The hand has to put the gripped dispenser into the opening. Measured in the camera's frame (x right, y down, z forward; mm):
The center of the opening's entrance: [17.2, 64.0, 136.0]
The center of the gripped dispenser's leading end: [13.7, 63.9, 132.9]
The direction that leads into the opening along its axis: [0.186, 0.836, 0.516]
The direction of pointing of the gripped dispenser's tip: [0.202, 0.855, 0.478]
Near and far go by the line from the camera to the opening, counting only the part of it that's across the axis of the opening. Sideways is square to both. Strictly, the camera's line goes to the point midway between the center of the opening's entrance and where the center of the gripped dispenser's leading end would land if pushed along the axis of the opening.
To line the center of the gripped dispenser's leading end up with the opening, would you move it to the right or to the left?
right
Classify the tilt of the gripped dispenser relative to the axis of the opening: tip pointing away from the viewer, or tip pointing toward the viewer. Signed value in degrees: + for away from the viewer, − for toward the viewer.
-2.5
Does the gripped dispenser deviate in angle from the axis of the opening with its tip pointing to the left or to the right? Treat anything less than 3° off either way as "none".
none
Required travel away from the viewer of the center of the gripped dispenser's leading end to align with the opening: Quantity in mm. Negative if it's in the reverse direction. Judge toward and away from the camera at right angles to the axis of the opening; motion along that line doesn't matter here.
+2.3
